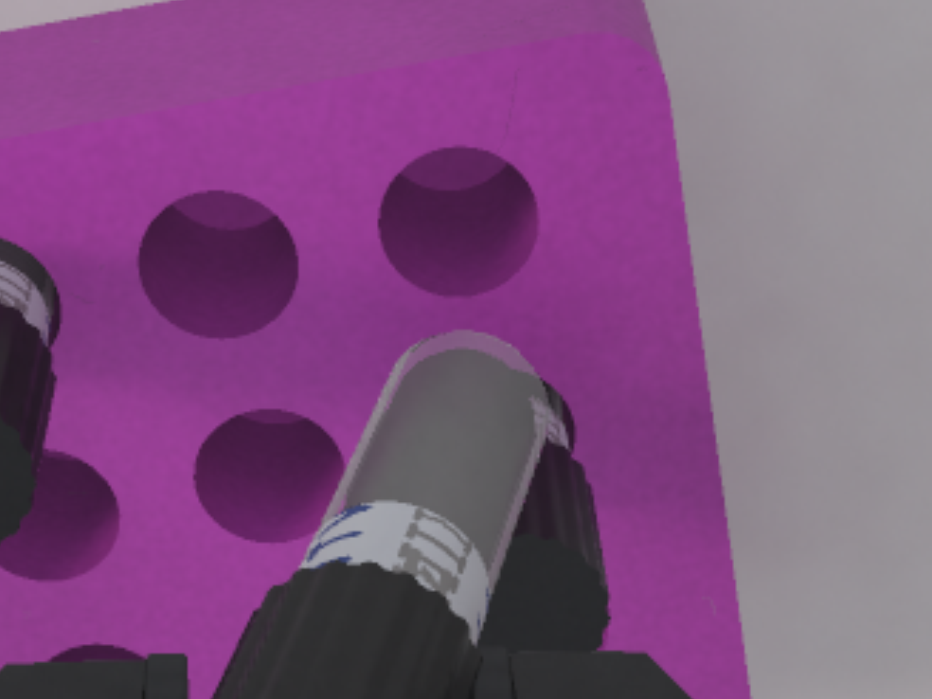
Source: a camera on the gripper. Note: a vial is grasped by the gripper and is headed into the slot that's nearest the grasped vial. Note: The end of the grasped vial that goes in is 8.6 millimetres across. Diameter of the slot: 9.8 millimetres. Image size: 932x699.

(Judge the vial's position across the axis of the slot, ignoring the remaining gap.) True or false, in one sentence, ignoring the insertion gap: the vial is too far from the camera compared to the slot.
False, it is not too far from the camera.
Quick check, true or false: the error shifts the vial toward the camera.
True
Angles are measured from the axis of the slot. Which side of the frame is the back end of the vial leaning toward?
Left
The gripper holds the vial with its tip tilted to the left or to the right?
The tip is tilted to the right.
